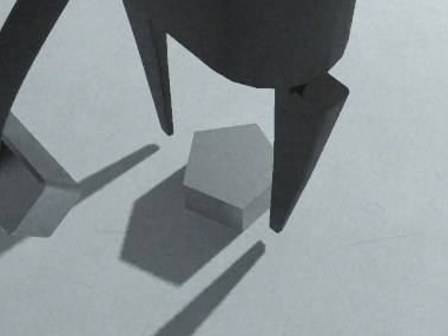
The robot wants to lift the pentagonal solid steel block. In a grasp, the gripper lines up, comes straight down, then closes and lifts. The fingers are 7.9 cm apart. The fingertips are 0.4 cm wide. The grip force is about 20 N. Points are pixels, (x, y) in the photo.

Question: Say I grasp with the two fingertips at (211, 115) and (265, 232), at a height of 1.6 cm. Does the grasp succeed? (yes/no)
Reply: yes
